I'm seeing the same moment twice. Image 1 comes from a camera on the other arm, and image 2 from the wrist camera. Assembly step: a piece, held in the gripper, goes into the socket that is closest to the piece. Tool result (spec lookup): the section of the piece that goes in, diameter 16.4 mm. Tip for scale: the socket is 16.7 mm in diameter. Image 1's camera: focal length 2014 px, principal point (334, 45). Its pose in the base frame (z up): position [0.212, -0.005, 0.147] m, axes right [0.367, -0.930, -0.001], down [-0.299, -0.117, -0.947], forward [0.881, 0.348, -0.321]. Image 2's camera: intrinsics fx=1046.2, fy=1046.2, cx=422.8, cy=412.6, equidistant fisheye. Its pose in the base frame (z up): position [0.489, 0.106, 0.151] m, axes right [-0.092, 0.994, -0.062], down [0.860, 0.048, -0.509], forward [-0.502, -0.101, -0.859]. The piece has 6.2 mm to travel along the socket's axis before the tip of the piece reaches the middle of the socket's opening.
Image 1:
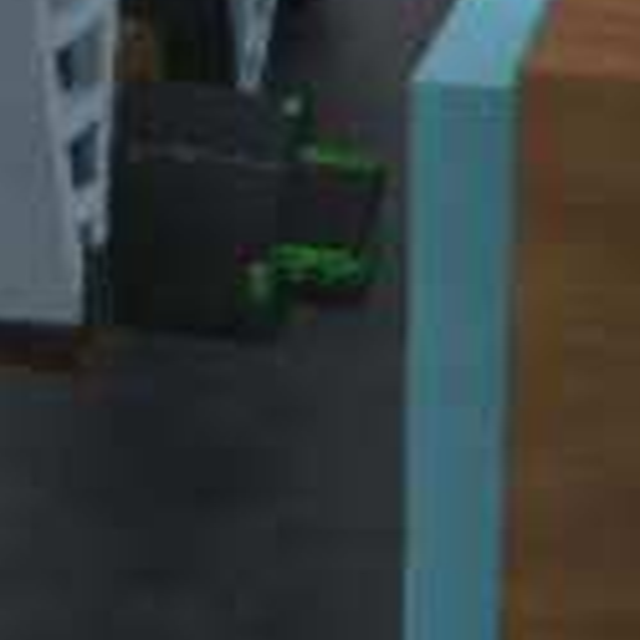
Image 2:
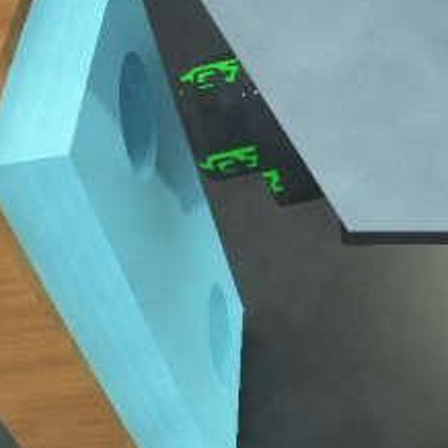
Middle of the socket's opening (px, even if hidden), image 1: (438, 176)
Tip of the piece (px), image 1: (373, 234)
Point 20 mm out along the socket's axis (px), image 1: (255, 160)
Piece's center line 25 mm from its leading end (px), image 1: (142, 201)
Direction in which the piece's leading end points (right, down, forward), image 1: [0.98, 0.13, -0.12]
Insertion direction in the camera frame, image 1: [0.97, 0.07, -0.22]
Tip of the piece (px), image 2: (199, 122)
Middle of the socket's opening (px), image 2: (139, 115)
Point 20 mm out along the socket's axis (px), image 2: (295, 96)
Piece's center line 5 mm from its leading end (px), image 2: (235, 114)
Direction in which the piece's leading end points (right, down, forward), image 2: [-0.98, 0.18, 0.06]
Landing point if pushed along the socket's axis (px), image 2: (153, 128)
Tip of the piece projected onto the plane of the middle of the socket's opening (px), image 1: (431, 240)
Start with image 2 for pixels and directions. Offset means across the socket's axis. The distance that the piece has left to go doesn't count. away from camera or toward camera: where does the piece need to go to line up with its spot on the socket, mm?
toward camera, 6.5 mm
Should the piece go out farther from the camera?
No
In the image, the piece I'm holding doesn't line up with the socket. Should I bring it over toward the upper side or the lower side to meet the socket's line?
upper
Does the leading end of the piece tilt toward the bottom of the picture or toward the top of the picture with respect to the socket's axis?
Down
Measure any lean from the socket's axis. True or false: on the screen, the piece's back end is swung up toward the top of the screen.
True
